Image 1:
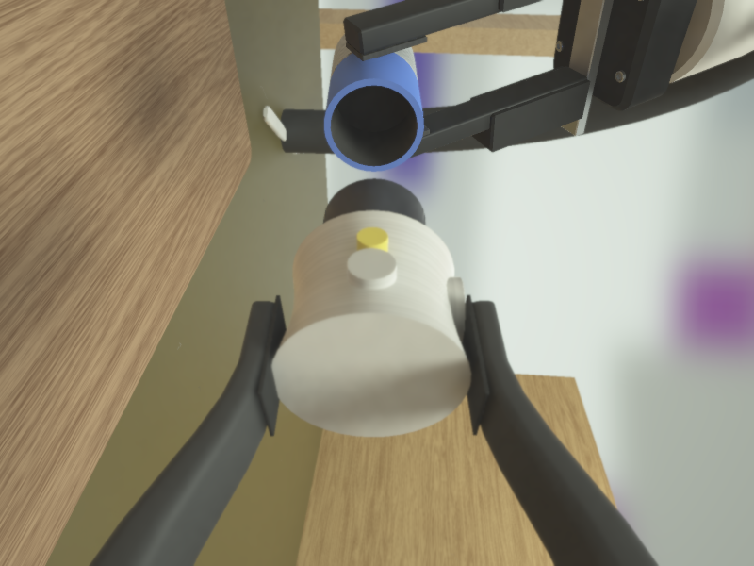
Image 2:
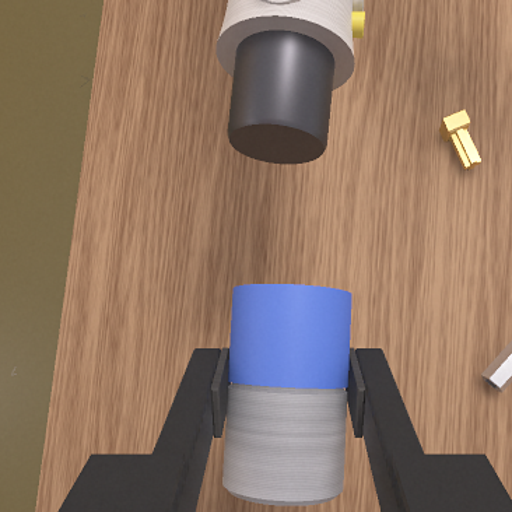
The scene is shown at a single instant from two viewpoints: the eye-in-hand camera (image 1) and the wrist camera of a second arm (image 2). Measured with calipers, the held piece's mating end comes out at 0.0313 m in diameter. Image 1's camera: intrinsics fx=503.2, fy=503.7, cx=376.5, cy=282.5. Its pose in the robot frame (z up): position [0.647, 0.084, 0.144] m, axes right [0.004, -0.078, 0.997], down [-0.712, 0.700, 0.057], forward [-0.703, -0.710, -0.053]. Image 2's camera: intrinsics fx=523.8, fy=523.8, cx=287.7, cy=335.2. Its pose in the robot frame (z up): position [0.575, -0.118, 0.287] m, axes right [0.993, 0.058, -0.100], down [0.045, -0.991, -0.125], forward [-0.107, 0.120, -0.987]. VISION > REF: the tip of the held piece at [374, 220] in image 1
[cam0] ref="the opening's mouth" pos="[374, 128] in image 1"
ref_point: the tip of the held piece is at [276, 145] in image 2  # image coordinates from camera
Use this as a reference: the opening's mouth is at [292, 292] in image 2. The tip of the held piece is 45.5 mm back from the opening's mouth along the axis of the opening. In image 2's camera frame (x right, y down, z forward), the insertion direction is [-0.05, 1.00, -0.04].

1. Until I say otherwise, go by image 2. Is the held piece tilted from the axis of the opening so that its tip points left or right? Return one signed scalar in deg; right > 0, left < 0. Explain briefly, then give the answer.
Tip at [276, 145]
30 mm back along its center line: [286, 52]
If it were straight, that would be at [281, 51]
The difference has a component of 4.8 px right
At about 3.19 px/mm, that's 4.8 / 3.19 = 1.5 mm
Its rear end leans asin(1.5 / 30) = 3° that way, so its tip points left
Answer: -3
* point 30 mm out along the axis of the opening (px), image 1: [374, 173]
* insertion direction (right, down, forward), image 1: [-0.01, -0.70, 0.71]
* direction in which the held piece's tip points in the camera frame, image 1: [0.01, -0.67, 0.74]
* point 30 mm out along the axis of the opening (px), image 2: [297, 195]
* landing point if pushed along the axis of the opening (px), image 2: [269, 291]
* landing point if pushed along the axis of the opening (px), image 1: [374, 145]
